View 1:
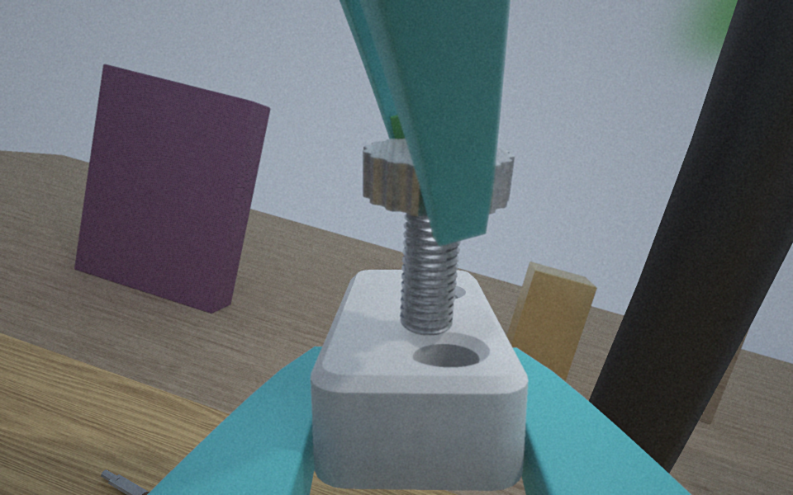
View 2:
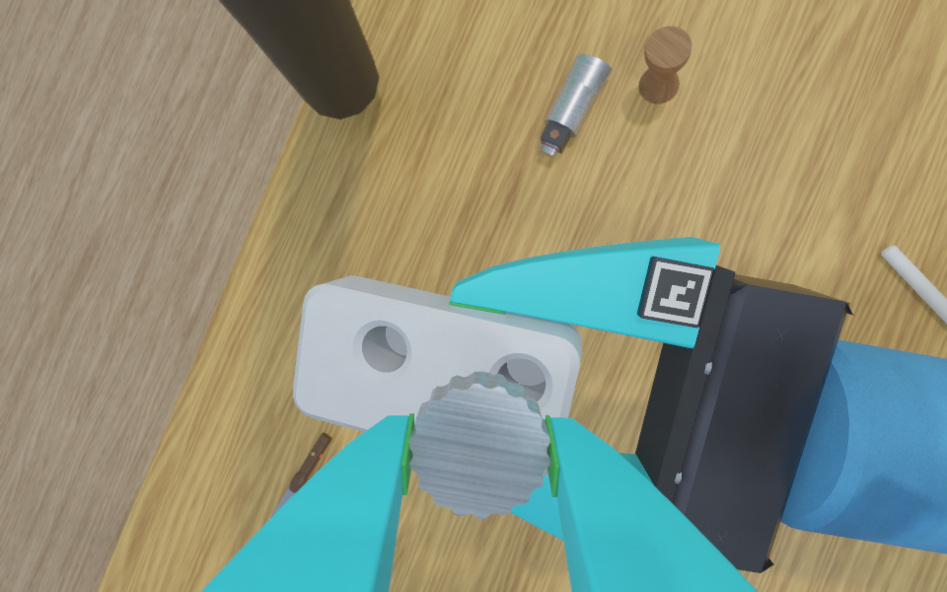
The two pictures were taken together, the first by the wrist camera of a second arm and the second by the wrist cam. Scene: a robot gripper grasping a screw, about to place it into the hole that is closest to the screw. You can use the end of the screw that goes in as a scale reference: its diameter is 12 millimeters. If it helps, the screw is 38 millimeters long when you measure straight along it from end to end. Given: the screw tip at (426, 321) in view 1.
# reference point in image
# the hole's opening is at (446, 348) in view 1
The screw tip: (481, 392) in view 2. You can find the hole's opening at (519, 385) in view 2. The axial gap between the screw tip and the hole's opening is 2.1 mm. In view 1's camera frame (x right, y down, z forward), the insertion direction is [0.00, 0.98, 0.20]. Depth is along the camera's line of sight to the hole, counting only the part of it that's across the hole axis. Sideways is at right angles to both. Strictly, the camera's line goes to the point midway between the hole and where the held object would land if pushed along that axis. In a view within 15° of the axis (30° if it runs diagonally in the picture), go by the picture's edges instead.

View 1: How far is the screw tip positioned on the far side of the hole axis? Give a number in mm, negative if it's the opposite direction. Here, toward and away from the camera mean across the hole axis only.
9.1
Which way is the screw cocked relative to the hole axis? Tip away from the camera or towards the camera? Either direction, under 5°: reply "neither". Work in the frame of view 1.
away
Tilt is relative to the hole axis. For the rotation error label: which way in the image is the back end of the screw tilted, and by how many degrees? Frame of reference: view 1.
Right, 3°
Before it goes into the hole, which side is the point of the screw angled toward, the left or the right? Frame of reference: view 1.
It's angled toward the left.
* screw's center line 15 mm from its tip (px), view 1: (430, 260)
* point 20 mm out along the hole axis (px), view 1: (448, 252)
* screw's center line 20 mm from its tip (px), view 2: (480, 419)
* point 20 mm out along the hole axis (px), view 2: (507, 411)
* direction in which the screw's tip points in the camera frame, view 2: [0.03, -0.16, 0.99]
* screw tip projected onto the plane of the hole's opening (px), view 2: (483, 389)
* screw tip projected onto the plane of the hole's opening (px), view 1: (426, 330)
